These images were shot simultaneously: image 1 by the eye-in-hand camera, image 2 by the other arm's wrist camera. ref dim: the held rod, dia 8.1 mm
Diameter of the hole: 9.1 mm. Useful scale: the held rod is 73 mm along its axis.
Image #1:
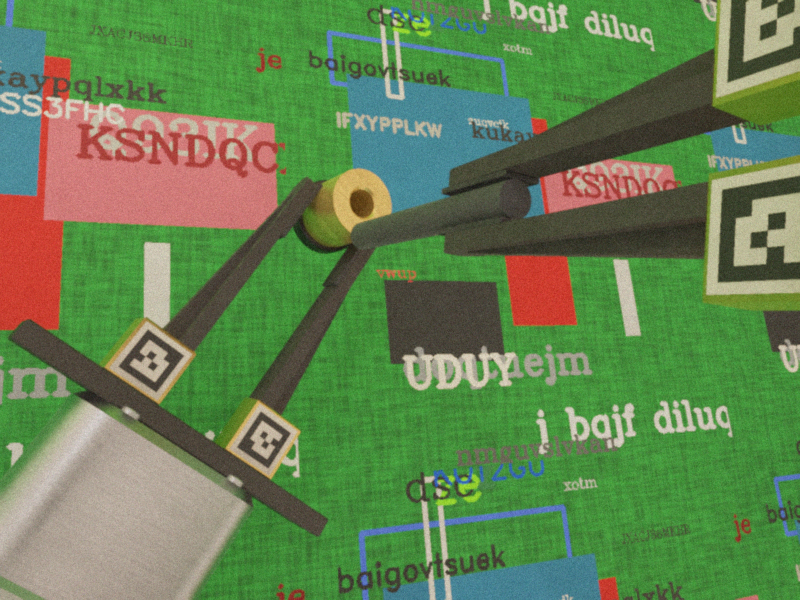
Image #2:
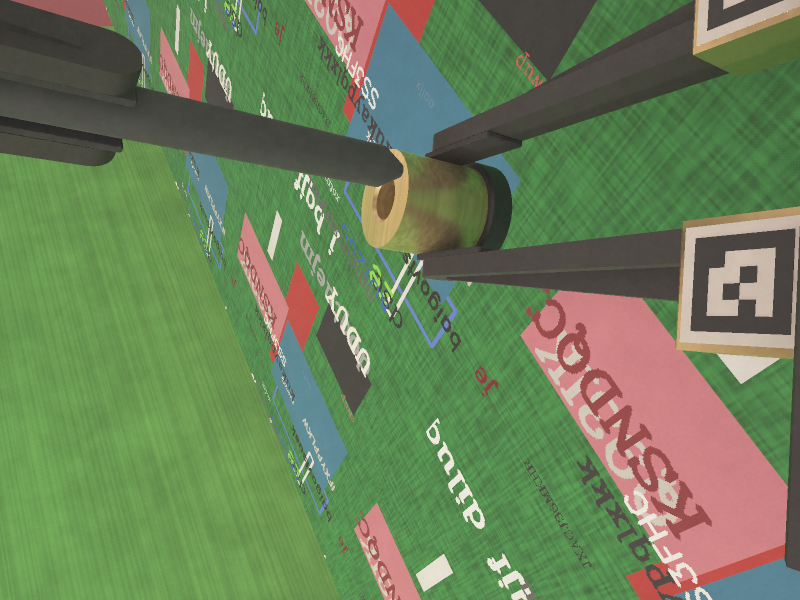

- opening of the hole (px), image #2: (383,198)
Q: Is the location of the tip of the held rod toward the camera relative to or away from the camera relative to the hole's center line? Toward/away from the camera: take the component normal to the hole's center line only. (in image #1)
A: toward
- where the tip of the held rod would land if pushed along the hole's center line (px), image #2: (414,174)
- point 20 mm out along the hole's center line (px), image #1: (401,188)
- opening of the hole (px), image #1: (363,203)
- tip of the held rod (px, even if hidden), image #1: (355,237)
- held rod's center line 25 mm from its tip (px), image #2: (284,145)
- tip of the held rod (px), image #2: (399,170)
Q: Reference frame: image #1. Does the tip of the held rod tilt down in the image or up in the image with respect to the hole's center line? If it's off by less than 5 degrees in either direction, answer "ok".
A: ok
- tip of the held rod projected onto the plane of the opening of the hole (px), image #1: (349,239)
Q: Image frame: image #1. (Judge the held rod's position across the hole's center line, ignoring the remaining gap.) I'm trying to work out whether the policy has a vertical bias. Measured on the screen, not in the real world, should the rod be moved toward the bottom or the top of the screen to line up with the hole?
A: Top
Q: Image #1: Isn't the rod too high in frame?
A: No
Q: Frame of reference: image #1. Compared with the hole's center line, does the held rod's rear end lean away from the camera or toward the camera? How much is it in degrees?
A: toward, 8 degrees
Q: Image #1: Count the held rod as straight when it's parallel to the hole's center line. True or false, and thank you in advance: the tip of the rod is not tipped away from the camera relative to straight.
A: False
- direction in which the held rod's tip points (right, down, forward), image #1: [-0.48, 0.02, 0.88]
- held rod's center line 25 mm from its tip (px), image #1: (396,227)
